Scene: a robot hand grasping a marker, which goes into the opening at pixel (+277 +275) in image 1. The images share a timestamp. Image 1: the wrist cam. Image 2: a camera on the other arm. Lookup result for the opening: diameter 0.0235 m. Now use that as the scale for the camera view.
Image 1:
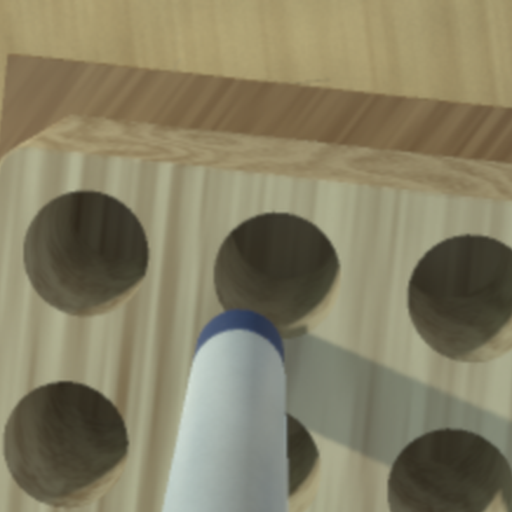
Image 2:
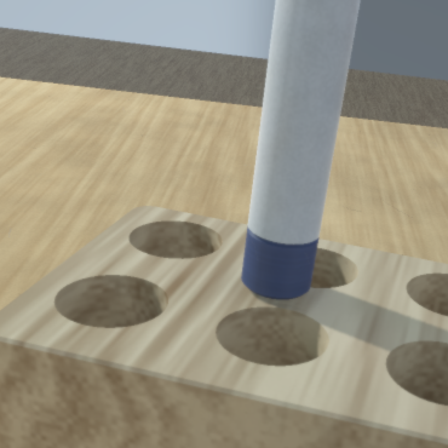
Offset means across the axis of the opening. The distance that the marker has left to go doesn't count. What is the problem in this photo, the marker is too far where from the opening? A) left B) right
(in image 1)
A

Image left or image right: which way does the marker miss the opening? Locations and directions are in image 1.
Image left

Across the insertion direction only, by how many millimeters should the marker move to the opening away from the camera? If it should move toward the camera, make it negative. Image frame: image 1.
-15 mm

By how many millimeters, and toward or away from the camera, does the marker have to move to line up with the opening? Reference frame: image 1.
15 mm toward the camera.

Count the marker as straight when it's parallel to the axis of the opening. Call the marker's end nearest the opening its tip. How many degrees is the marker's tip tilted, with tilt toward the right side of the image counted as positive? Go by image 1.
-2°

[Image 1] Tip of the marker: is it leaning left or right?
Left.

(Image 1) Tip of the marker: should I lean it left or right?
Right.
